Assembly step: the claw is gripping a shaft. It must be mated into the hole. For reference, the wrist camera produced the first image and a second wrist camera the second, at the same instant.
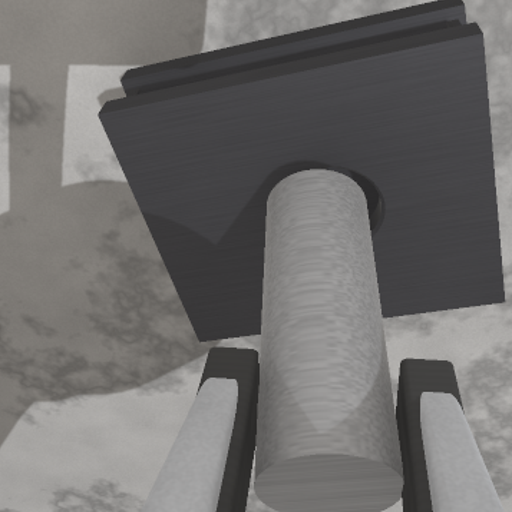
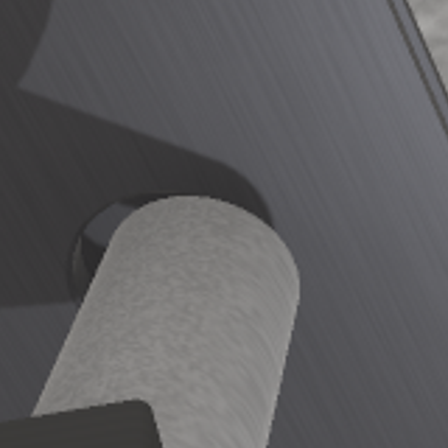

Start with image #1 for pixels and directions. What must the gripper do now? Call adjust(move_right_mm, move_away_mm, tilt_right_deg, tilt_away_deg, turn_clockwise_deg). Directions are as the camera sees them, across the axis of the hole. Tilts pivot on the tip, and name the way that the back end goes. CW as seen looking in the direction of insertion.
adjust(4.1, 6.5, -2, -7, 0)
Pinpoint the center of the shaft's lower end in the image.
(316, 207)
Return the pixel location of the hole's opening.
(331, 211)
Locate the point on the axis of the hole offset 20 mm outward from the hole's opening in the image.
(332, 257)
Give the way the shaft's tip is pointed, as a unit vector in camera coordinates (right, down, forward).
[0.03, -0.64, 0.77]
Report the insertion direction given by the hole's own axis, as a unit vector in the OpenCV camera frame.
[0.07, -0.53, 0.84]
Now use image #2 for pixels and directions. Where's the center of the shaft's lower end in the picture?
(200, 277)
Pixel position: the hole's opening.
(167, 280)
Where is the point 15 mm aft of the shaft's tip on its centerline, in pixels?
(177, 348)
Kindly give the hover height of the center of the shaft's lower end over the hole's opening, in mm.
7.3 mm
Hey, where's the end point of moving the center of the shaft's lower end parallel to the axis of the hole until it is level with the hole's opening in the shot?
(204, 249)
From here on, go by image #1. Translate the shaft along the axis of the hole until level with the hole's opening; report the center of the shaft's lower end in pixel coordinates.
(316, 192)
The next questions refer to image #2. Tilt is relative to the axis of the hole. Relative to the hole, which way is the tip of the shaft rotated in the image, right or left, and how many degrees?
Right, 6 degrees
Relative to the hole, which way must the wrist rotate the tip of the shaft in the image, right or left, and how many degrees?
Left, 6 degrees
